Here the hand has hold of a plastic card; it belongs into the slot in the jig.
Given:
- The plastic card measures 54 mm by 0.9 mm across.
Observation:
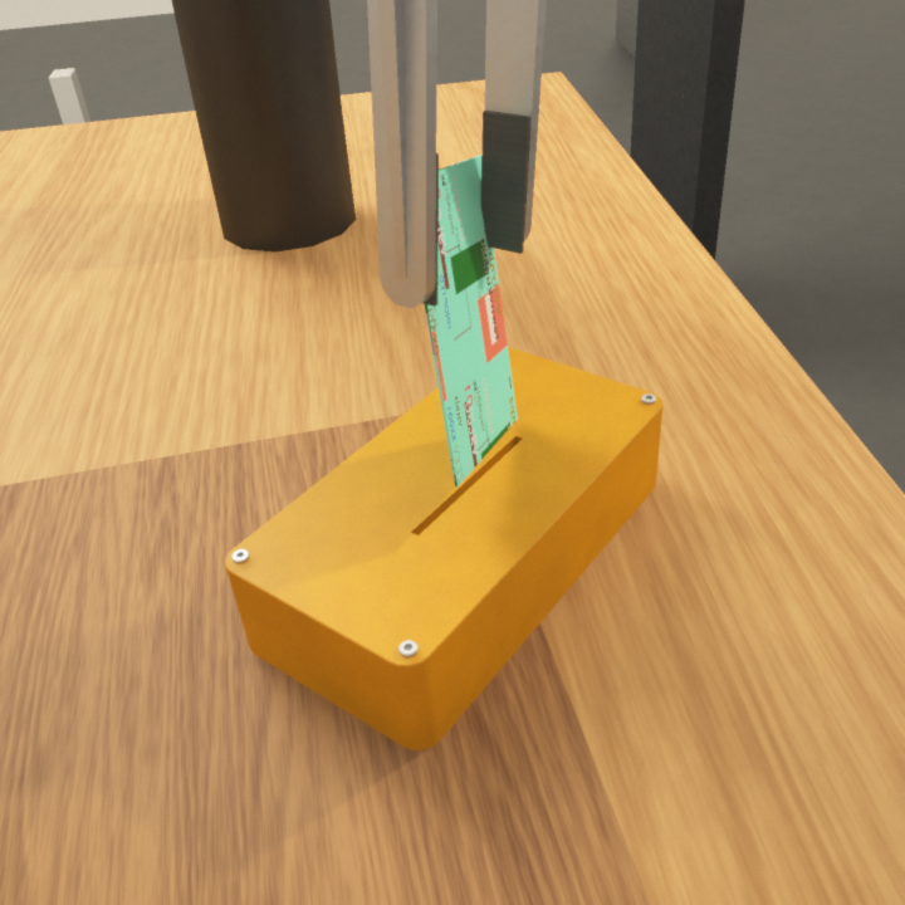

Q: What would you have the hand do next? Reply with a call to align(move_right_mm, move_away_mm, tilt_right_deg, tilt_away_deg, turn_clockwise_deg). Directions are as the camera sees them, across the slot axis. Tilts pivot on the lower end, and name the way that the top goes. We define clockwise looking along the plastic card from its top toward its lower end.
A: align(-6.5, -6.0, 5, -16, 16)

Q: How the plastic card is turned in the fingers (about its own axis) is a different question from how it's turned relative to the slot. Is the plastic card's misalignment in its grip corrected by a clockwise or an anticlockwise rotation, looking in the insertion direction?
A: Clockwise

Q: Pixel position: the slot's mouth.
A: x=470, y=482

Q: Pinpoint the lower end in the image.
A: x=488, y=450

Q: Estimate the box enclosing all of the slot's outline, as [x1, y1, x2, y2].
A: [410, 435, 522, 535]

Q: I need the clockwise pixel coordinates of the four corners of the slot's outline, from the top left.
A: x=410, y=532, x=515, y=435, x=522, y=438, x=418, y=535

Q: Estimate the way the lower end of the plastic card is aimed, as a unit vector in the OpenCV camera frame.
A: [0.15, 0.92, 0.36]

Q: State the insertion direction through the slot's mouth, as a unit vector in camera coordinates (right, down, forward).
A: [0.06, 0.79, 0.61]

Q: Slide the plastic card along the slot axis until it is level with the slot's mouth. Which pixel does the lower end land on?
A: x=489, y=469

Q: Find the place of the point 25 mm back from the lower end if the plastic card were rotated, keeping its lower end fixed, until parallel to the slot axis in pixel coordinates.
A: x=485, y=384
